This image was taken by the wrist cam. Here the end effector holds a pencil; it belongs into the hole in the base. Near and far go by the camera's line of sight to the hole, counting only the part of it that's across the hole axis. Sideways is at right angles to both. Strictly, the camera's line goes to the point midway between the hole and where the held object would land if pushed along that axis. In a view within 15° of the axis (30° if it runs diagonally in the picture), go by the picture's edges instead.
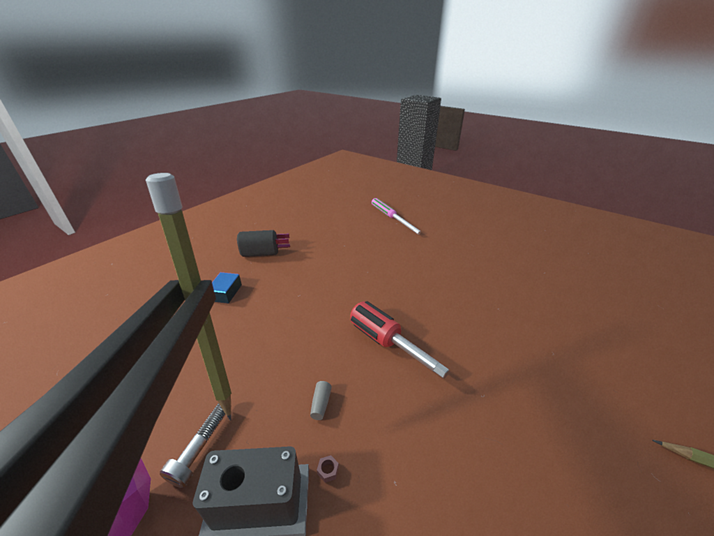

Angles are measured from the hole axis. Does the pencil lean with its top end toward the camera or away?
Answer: away
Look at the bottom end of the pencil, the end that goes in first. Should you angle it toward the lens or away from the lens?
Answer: away
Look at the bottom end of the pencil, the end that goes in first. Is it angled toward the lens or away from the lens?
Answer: toward
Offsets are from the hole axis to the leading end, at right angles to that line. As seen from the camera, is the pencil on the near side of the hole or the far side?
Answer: far
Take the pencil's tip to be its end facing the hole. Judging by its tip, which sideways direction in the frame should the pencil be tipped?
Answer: Right
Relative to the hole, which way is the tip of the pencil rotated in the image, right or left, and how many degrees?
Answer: Left, 4 degrees
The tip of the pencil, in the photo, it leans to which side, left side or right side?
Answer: left
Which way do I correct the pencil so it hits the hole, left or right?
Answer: left
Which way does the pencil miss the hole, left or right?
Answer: right
